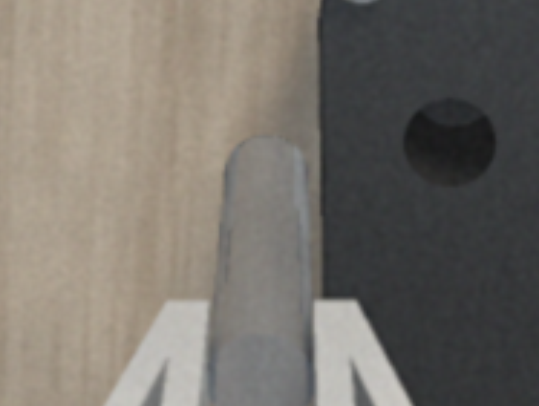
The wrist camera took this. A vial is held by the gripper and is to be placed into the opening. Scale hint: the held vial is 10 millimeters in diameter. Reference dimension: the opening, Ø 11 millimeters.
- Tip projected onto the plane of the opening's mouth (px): [268, 166]
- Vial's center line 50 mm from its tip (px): [261, 354]
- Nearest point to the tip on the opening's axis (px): [449, 148]
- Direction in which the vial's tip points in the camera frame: [0.00, -0.40, 0.92]
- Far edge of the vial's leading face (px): [259, 206]
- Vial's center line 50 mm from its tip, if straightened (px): [208, 335]
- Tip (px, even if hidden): [266, 172]
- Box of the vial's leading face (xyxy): [228, 136, 303, 206]

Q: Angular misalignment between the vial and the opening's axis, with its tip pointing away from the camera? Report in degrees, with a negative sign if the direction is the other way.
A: -1.0

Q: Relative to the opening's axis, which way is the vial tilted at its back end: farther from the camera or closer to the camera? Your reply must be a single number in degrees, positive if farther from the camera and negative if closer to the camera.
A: 1.0
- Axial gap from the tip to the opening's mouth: 2 mm

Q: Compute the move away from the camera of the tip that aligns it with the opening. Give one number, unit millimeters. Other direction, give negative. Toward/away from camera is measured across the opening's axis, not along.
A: -8
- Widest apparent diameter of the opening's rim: 93 px
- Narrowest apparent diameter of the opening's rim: 88 px

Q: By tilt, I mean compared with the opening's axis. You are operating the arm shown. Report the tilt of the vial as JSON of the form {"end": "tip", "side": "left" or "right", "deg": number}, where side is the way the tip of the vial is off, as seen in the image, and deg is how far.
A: {"end": "tip", "side": "left", "deg": 6.1}

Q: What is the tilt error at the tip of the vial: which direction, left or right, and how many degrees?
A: Left, 6.1°
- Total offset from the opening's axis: 22 mm
